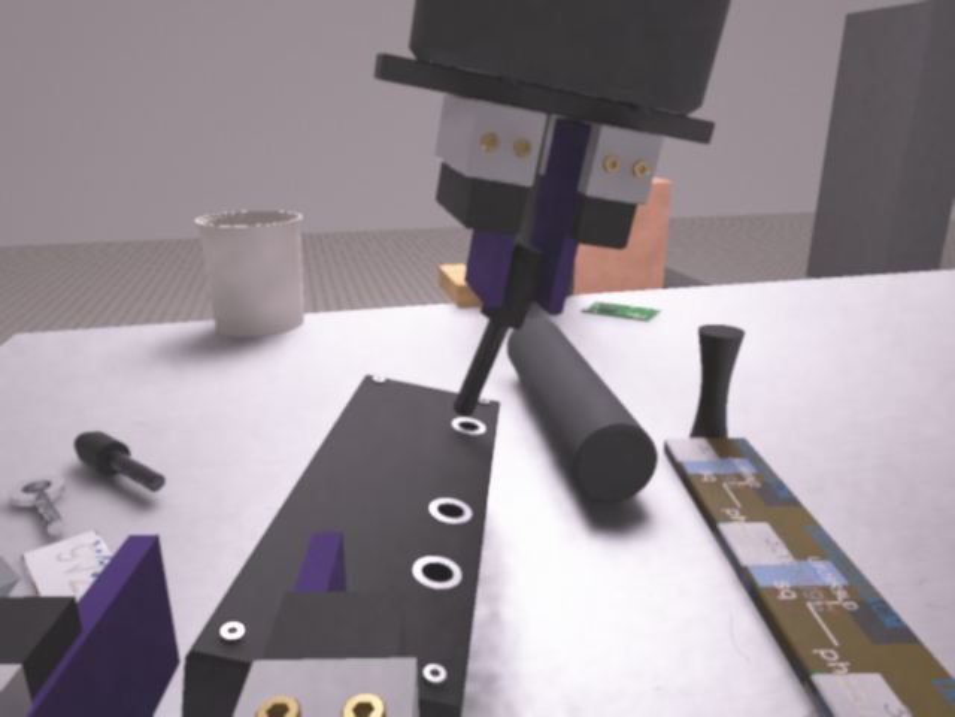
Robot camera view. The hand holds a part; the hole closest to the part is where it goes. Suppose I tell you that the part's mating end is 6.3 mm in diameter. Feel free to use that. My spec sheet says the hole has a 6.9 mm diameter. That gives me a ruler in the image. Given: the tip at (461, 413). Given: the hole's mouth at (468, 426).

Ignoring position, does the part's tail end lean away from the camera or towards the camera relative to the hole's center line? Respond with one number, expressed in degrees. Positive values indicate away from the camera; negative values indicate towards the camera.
5

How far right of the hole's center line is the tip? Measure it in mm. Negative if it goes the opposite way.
-2.9

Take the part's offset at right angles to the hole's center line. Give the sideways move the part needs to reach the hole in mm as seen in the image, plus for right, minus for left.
+2.9 mm

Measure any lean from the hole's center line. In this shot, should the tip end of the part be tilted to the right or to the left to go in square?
It should be tilted to the right.
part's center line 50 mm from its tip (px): (528, 253)
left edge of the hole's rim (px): (457, 423)
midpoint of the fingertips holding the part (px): (510, 300)
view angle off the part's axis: 71°
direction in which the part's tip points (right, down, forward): [-0.37, 0.89, 0.26]
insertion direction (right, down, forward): [-0.18, 0.92, 0.34]
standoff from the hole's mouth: 4.0 mm
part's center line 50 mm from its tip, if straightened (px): (494, 245)
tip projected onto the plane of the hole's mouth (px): (459, 425)
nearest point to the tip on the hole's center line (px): (471, 413)
